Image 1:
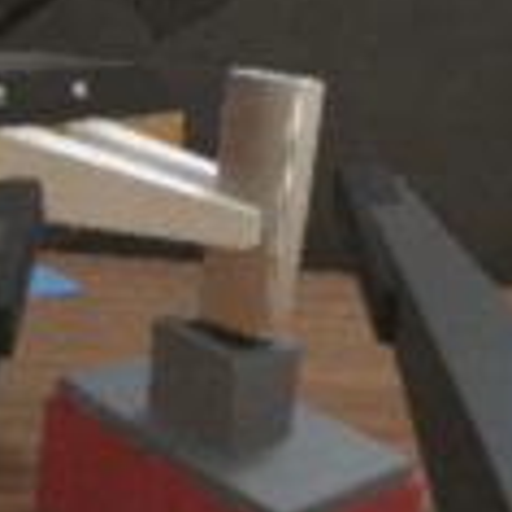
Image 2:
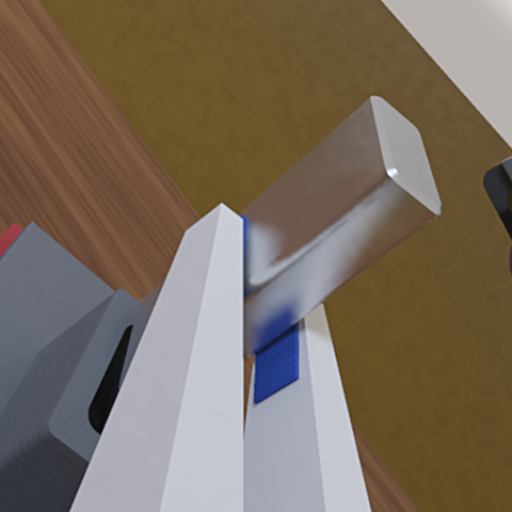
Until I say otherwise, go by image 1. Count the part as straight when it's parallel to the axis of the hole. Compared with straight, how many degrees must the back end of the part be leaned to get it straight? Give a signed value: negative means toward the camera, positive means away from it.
-3°
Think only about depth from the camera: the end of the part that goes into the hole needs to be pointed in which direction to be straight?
Away from the camera
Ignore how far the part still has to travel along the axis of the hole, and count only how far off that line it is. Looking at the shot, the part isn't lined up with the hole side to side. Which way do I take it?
Left
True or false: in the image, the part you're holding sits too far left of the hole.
False
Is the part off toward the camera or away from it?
toward
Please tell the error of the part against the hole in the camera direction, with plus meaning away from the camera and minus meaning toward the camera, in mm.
-3.5 mm
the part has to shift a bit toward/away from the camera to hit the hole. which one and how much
away, 3.5 mm
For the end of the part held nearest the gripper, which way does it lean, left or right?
right
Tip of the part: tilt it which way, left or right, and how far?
3° to the right
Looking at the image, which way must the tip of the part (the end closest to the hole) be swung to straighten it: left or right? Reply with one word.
right
